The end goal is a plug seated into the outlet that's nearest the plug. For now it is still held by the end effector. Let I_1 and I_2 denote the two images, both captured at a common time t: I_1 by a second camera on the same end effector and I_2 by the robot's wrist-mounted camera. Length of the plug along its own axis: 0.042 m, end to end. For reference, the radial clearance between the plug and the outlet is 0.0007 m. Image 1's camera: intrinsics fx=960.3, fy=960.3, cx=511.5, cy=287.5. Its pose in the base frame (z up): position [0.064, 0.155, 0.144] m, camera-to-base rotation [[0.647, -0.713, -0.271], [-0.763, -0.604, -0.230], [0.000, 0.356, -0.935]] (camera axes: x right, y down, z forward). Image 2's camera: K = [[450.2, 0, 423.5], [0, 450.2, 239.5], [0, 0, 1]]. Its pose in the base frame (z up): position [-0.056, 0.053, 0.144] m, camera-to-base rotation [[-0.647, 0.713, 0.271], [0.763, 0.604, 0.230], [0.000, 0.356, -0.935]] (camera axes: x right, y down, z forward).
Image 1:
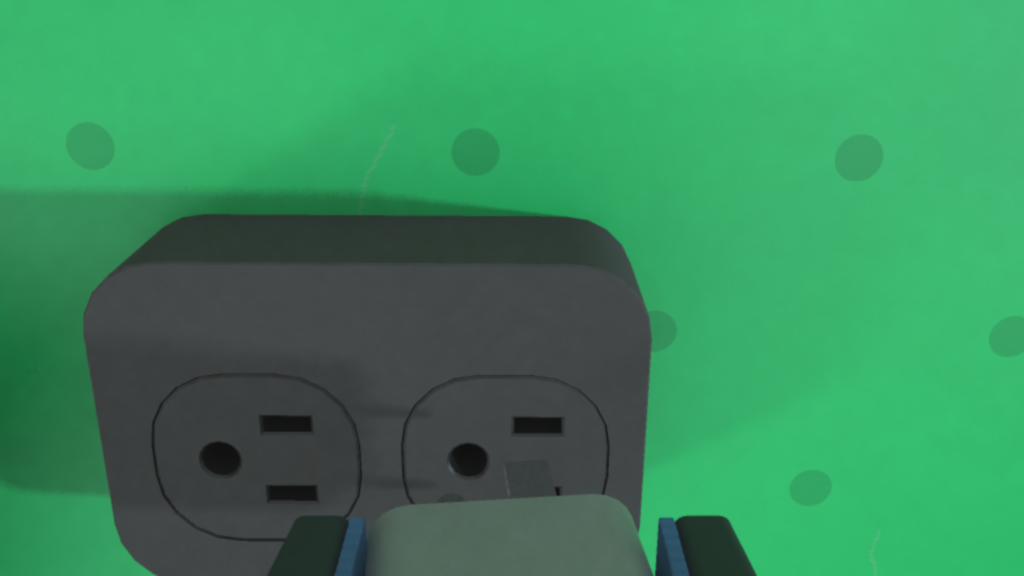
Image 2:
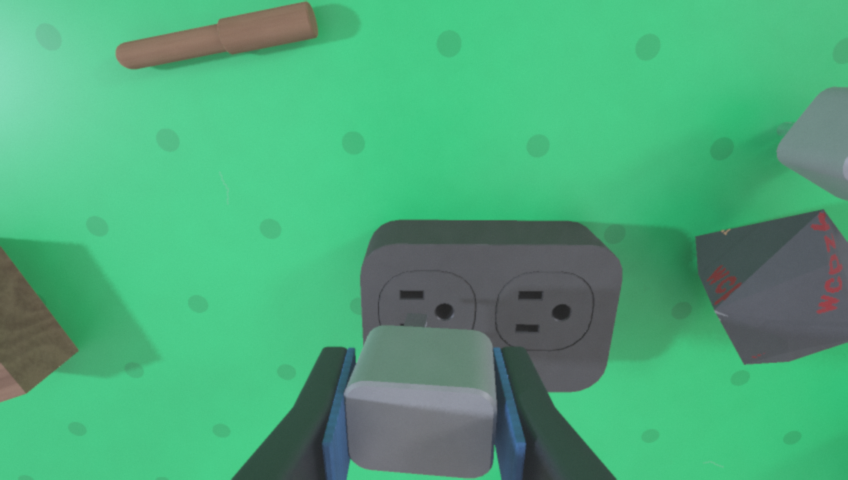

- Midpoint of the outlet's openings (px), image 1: (505, 461)
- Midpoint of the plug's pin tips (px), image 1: (490, 502)
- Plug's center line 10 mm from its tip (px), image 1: (496, 544)
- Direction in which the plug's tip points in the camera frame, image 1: [-0.10, -0.37, 0.92]
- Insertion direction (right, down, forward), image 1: [0.00, -0.36, 0.93]
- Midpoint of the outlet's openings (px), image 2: (427, 312)
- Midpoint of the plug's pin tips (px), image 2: (434, 333)
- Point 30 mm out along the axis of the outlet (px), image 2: (427, 367)
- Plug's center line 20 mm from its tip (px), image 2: (427, 373)
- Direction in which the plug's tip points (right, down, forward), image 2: [0.10, -0.33, 0.94]
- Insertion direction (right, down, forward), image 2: [0.00, -0.36, 0.93]
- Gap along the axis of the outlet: 13 mm
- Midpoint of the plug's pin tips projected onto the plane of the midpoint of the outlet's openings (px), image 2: (433, 313)
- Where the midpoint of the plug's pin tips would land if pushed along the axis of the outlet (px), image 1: (492, 458)
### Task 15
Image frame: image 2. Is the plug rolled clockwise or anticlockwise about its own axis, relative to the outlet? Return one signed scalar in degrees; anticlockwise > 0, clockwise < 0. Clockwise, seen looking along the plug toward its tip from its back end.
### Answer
0
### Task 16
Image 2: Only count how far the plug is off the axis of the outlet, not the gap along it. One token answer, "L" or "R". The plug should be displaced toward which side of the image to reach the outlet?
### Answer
L
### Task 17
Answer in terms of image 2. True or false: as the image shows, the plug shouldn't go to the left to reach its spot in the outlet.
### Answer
False
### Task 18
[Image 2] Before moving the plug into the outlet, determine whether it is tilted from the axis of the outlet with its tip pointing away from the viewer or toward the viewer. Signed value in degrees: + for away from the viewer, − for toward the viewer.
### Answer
1
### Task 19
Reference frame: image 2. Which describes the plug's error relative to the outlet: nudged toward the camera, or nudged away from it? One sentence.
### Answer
It's nudged away from the camera.
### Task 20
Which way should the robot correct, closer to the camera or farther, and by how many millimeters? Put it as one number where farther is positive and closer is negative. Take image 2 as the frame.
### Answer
-1 mm
